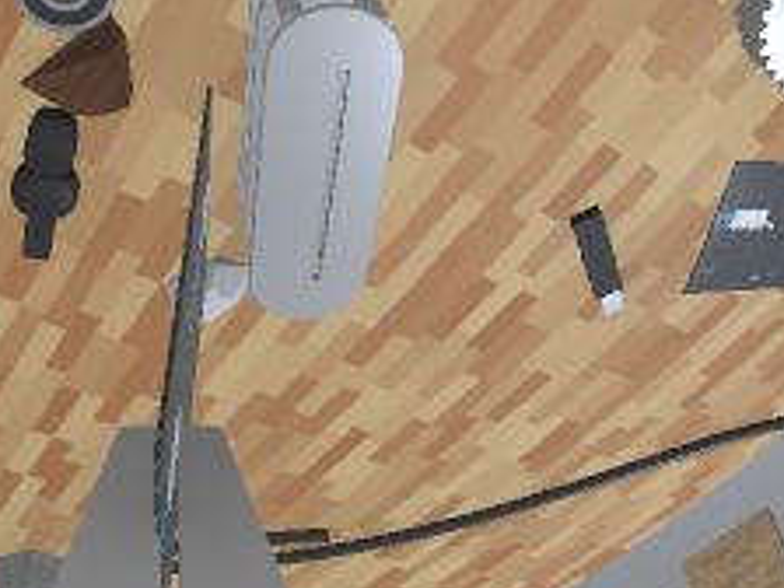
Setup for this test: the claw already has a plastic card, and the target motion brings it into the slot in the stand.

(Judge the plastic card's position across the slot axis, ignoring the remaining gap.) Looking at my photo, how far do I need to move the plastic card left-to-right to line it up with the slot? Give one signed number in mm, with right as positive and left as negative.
+26.2 mm
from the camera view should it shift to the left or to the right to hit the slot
to the right
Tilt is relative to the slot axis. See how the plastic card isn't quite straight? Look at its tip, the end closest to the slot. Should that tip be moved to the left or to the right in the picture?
Left
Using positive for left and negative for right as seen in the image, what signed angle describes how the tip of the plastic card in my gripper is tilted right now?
-6°
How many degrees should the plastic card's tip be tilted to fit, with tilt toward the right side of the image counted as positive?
-6°
